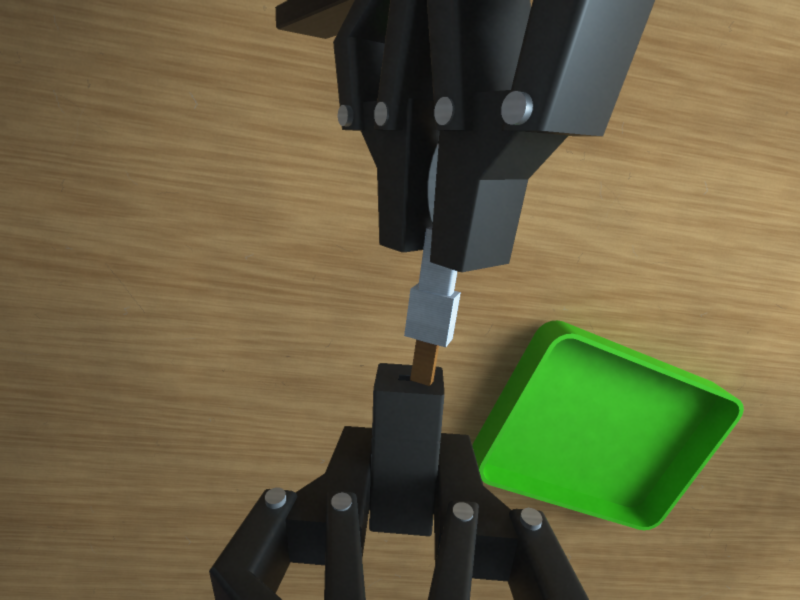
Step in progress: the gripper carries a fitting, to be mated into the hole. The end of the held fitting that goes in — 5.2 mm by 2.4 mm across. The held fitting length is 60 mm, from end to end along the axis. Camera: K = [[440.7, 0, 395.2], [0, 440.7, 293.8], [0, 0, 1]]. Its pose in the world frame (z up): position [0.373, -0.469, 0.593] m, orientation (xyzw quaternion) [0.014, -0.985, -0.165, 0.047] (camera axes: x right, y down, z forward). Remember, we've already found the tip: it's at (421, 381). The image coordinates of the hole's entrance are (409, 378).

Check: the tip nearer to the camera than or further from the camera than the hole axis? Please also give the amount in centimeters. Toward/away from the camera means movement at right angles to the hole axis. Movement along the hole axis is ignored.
nearer, 0.2 cm
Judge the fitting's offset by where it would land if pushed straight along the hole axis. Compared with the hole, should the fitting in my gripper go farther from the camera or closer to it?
It should go farther from the camera.
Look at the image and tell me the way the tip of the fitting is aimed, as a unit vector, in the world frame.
[0.07, 1.00, -0.01]
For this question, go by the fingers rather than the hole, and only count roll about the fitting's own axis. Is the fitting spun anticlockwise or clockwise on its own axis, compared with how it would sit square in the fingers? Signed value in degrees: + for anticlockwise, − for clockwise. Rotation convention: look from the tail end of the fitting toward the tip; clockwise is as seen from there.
+31
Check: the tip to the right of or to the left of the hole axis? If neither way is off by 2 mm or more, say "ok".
right
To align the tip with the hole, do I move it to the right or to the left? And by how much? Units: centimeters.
left, 0.3 cm
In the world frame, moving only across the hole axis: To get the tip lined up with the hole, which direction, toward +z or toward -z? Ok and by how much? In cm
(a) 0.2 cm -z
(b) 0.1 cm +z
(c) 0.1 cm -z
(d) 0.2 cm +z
a
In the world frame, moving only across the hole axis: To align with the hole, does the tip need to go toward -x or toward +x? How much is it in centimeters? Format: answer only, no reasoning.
+x, 0.3 cm
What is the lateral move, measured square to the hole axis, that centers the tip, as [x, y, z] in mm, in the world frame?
[2.7, 0.0, -2.2]
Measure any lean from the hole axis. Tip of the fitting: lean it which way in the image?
Right
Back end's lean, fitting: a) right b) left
a
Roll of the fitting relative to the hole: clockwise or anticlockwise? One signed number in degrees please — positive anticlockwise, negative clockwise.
-19
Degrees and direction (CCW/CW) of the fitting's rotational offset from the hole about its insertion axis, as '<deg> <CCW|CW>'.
19 CW
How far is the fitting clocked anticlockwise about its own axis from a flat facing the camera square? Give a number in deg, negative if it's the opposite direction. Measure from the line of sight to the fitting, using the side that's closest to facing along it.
-15
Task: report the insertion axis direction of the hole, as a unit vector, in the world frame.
[0.00, 1.00, 0.01]
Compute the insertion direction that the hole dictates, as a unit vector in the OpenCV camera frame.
[-0.04, 0.95, 0.32]
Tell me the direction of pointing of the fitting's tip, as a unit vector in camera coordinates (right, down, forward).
[-0.12, 0.94, 0.32]
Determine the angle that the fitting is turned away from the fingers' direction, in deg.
4 degrees
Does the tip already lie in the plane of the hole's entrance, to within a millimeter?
yes
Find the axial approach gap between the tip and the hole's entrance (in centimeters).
0.0 cm
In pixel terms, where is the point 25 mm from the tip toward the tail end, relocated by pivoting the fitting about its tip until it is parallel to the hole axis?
(428, 285)
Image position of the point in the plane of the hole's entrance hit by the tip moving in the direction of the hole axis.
(421, 382)
